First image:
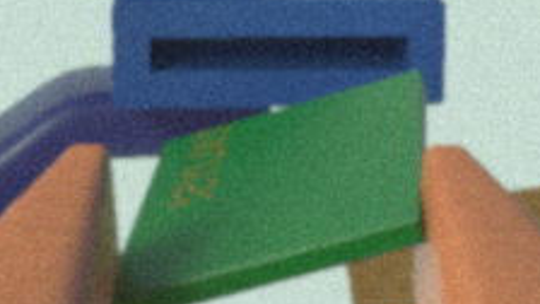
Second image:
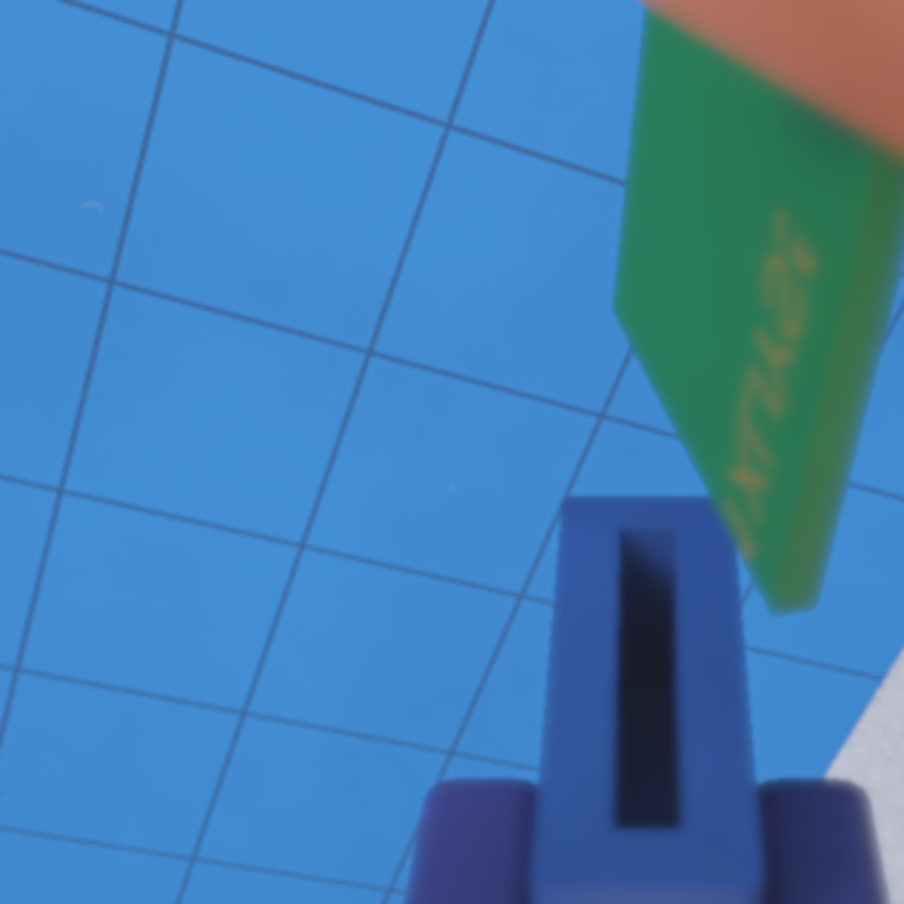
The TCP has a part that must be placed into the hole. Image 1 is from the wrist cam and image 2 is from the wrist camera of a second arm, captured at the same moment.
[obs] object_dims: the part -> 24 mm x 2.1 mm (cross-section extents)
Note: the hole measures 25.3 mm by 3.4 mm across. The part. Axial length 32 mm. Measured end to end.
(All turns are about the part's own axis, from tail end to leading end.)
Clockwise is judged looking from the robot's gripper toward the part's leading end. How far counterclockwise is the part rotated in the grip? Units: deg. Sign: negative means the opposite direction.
+18.6
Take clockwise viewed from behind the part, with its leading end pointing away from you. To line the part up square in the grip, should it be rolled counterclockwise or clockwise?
Clockwise
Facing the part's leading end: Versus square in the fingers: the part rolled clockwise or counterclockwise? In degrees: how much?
18.6 deg clockwise
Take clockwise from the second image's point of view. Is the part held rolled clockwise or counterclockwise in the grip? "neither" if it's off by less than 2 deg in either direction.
Counterclockwise
